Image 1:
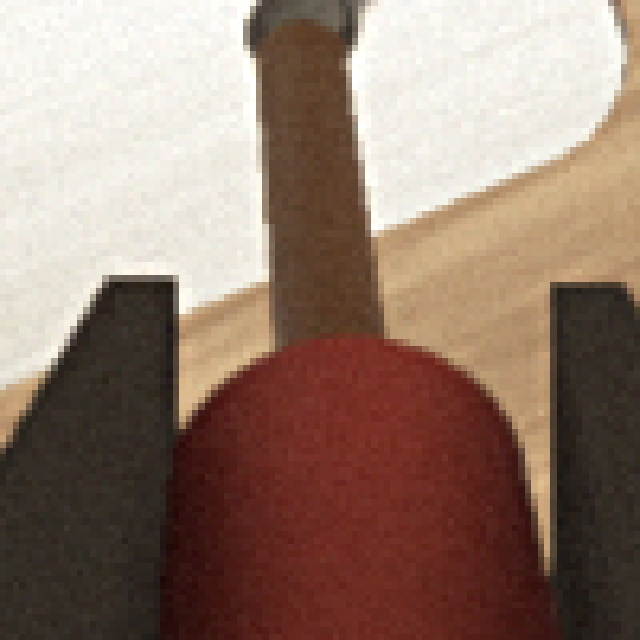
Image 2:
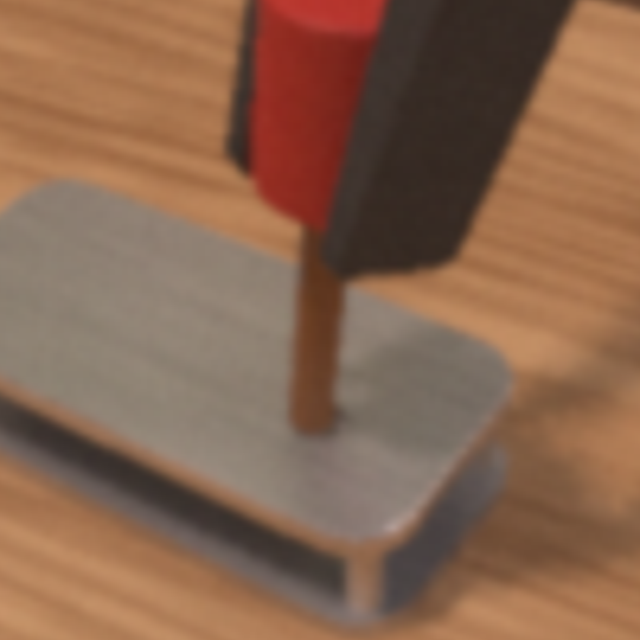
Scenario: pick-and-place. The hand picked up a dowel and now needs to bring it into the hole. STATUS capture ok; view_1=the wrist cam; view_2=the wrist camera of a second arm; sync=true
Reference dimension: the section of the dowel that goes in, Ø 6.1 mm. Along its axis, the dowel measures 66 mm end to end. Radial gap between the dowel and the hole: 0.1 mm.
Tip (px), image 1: (301, 63)
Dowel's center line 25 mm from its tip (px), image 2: (322, 274)
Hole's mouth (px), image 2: (319, 419)
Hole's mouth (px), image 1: (300, 33)
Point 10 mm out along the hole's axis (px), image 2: (316, 364)
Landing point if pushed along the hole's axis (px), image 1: (302, 51)
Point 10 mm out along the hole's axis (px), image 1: (296, 129)
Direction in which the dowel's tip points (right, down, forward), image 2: [-0.09, 0.63, 0.78]
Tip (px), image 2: (310, 416)
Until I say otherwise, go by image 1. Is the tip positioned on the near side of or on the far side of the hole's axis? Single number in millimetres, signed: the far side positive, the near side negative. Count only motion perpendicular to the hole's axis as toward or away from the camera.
+1.3
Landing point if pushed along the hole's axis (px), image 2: (310, 423)
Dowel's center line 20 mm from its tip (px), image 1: (320, 252)
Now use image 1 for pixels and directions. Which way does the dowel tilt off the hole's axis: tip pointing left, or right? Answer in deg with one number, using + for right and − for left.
-4
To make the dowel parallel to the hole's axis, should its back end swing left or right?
Left
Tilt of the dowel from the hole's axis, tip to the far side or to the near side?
Far side
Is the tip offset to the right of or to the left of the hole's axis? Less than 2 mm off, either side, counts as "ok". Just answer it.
ok
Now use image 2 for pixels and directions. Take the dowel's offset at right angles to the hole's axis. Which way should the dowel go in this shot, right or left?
It should go right.
